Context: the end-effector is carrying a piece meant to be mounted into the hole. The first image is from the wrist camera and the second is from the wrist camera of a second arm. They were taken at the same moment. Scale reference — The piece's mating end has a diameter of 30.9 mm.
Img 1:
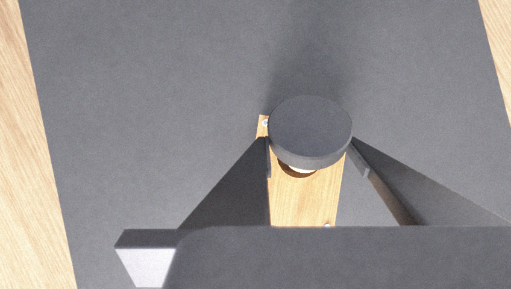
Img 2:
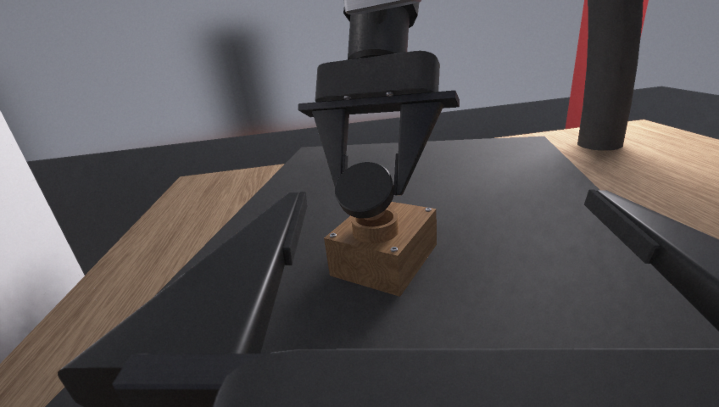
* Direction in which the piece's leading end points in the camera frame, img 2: [0.24, 0.49, 0.84]
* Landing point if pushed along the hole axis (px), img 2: [373, 217]
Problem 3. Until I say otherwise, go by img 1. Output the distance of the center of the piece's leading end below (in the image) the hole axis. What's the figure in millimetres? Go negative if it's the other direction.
0.0
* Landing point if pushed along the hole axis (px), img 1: [301, 155]
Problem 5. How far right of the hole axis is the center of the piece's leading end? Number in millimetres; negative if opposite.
+1.1
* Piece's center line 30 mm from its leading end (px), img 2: [363, 187]
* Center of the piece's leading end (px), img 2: [372, 207]
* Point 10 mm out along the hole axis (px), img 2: [373, 206]
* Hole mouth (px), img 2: [374, 217]
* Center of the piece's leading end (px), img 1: [303, 156]
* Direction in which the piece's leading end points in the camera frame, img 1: [0.10, 0.57, 0.81]
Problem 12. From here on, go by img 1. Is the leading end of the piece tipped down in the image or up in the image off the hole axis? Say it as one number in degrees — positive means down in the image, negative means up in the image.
+34
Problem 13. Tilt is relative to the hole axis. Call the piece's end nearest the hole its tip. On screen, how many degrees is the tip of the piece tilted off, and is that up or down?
34°, down
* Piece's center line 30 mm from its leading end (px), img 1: [308, 126]
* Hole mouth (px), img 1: [299, 155]
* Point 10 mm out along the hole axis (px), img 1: [302, 156]
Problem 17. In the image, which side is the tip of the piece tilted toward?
Right
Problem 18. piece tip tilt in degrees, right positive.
3
